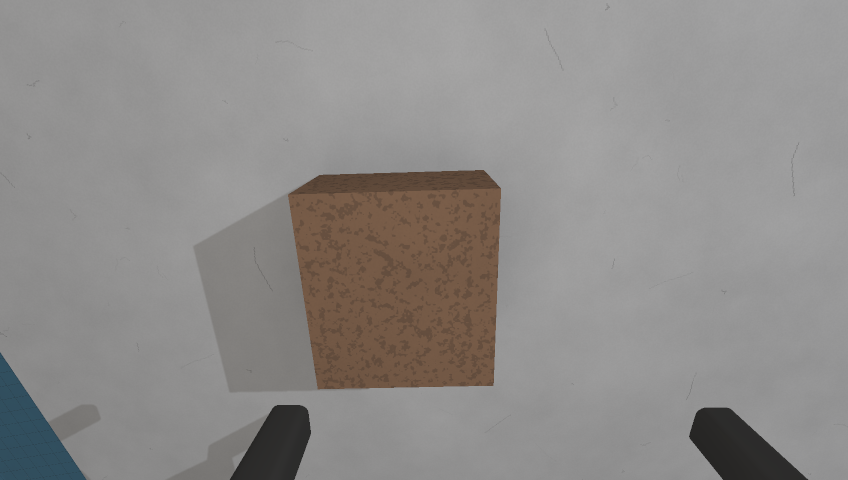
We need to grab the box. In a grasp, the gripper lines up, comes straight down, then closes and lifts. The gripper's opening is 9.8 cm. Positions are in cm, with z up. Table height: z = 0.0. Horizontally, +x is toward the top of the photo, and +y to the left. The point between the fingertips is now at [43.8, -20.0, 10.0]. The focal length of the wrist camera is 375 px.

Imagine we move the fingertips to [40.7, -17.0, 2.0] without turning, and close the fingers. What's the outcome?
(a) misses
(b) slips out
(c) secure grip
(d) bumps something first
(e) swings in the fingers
c

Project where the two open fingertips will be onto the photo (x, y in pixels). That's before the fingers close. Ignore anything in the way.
[301, 344] and [504, 345]
